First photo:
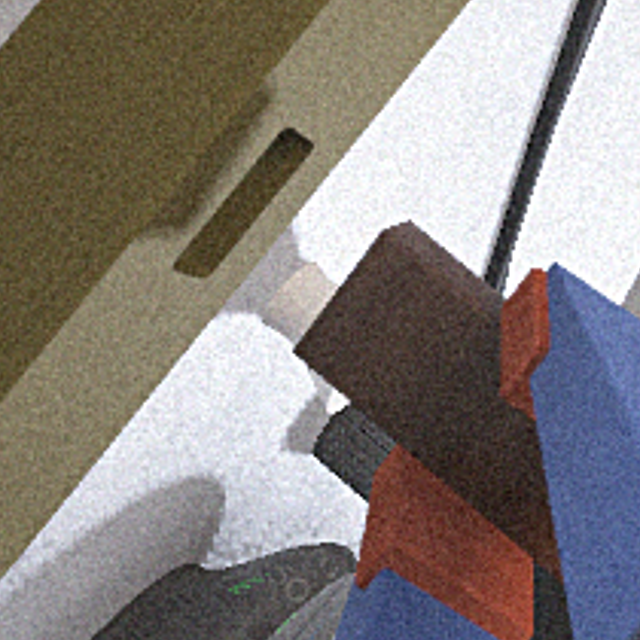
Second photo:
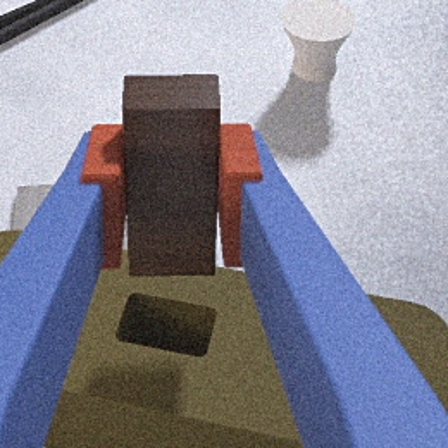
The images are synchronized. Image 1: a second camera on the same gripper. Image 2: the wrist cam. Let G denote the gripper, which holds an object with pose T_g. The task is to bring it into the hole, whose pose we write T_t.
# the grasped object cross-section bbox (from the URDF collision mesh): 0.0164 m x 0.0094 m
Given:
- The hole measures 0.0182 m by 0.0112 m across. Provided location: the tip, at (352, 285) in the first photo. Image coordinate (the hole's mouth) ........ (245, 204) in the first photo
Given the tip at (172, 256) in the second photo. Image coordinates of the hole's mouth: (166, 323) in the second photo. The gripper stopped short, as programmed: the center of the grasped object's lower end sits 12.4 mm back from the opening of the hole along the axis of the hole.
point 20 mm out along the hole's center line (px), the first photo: (392, 327)
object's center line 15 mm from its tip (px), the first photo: (462, 377)
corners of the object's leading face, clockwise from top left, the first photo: (382, 228), (412, 218), (324, 337), (289, 353)
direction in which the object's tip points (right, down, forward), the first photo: [-0.77, -0.62, 0.16]
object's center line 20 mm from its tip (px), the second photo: (171, 179)
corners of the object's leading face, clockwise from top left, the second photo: (130, 238), (213, 237), (215, 275), (128, 276)
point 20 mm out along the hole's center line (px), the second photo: (162, 257)
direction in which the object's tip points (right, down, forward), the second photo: [-0.01, 0.85, 0.53]
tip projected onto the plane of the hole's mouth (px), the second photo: (174, 296)
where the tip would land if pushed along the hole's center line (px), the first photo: (265, 212)

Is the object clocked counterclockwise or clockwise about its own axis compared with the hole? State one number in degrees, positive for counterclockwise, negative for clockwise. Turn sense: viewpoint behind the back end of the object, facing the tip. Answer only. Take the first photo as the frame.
+15

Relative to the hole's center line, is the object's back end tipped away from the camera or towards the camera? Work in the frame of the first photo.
away

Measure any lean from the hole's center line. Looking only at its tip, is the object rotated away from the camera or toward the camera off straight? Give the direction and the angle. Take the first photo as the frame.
Toward the camera, 4°

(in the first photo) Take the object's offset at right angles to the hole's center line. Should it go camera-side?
Yes.

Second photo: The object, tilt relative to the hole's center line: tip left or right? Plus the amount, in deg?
2° left

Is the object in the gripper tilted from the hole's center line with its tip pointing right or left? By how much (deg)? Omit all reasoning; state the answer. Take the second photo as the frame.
2° left
